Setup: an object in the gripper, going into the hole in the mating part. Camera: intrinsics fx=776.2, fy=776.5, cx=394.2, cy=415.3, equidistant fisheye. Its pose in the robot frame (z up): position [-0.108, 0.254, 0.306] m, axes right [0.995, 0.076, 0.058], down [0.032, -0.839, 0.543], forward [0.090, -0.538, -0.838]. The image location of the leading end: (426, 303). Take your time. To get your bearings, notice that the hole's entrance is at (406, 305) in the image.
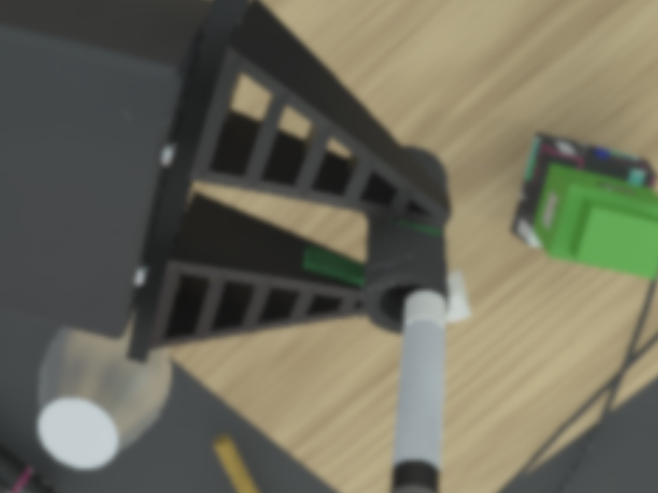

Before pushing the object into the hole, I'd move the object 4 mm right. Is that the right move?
No. That move goes the wrong way. Tilt the object's back end 3.3° right, pivoting on its leading end. Move the object 4 mm left. Then guide it straight in.

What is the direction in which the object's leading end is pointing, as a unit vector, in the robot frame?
[0.10, 0.32, -0.94]

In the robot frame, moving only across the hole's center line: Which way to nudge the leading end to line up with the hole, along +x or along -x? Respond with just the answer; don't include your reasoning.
-x

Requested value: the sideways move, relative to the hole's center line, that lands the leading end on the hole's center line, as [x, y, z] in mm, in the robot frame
[-4.2, -1.2, -0.6]

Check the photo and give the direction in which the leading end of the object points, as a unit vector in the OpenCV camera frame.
[0.07, -0.77, 0.63]

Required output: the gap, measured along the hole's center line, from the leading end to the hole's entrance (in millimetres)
0

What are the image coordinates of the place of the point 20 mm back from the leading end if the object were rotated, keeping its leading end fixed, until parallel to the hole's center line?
(427, 373)

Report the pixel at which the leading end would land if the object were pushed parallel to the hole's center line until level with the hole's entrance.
(426, 302)

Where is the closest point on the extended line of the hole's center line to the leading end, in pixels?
(406, 306)
